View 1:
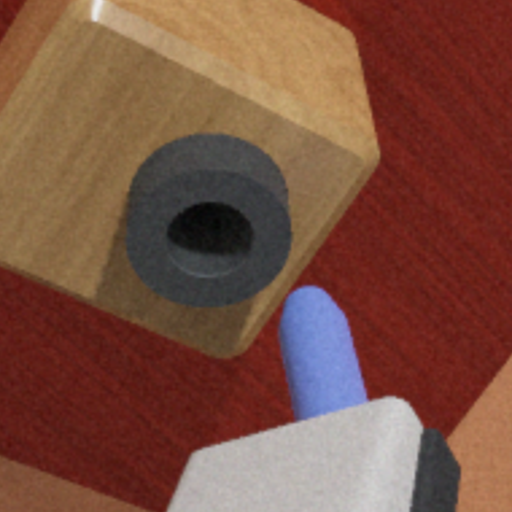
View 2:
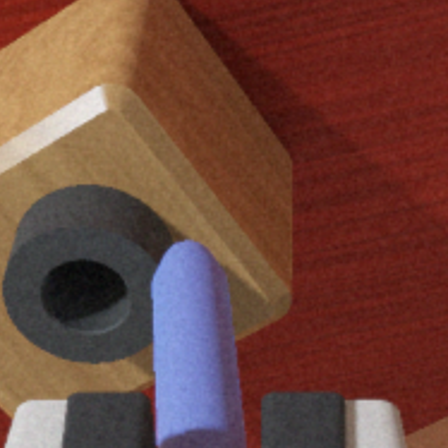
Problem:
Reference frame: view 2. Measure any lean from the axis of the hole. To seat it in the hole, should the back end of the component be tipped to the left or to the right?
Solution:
left
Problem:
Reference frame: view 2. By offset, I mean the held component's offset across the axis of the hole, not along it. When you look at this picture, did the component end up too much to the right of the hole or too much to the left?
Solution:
right
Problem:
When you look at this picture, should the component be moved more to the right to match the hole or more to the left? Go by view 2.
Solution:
left
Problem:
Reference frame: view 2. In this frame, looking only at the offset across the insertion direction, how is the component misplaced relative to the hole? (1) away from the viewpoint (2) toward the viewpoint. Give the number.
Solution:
2
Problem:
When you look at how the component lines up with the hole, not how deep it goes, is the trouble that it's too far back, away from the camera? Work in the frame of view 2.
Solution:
No
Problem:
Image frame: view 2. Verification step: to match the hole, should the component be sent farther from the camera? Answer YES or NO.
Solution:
YES
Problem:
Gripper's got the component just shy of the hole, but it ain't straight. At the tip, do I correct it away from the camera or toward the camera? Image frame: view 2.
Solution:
Toward
